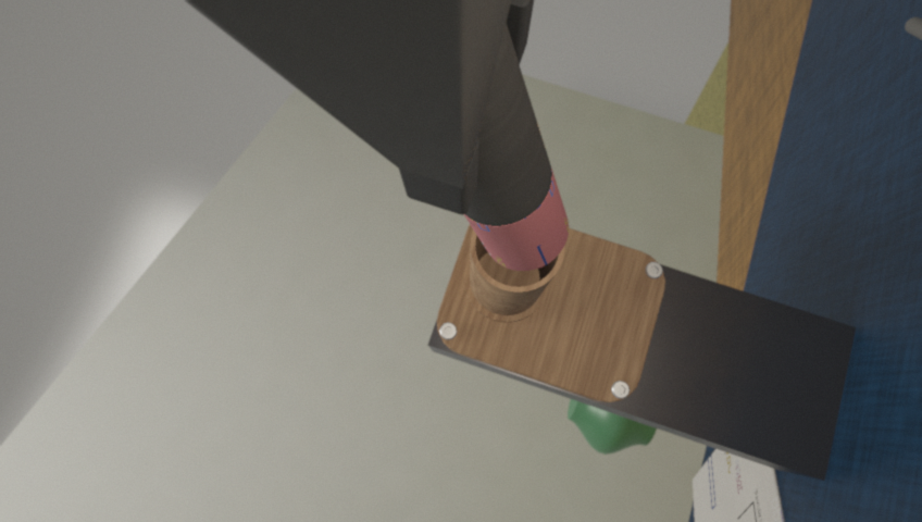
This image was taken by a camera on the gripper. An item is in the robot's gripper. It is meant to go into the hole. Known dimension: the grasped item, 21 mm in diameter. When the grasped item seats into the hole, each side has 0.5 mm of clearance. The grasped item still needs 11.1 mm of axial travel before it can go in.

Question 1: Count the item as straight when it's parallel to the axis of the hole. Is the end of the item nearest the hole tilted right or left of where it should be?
right
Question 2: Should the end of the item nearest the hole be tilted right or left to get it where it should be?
left
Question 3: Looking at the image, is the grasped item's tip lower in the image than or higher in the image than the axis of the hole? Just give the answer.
Higher
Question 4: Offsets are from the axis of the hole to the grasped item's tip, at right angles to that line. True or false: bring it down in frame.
True
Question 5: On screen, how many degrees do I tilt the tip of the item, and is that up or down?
10°, up
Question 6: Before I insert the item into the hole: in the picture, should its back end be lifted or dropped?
Dropped
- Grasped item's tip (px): (526, 231)
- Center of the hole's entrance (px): (517, 245)
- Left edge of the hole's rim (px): (475, 245)
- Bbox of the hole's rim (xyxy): [475, 205, 559, 286]
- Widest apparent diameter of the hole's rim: 84 px
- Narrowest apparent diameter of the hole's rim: 81 px
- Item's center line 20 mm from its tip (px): (508, 193)
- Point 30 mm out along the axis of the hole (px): (528, 211)
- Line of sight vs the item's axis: 27°
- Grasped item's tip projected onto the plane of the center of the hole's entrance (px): (522, 242)
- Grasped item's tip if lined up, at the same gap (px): (521, 234)
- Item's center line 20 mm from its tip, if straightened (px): (534, 206)
